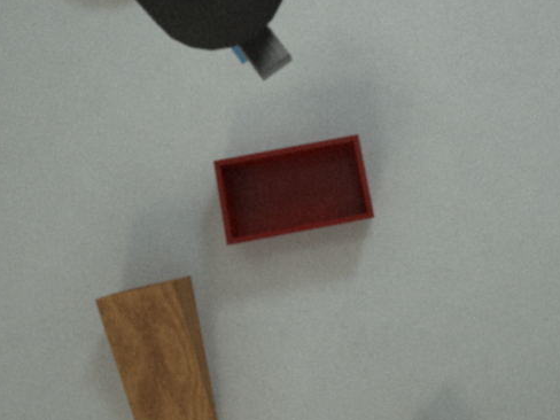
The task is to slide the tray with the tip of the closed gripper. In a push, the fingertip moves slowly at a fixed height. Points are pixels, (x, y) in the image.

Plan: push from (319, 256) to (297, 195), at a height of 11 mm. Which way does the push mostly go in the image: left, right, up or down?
up

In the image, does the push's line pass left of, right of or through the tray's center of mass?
Through it

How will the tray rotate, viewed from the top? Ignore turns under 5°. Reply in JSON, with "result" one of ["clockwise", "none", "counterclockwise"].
{"result": "none"}
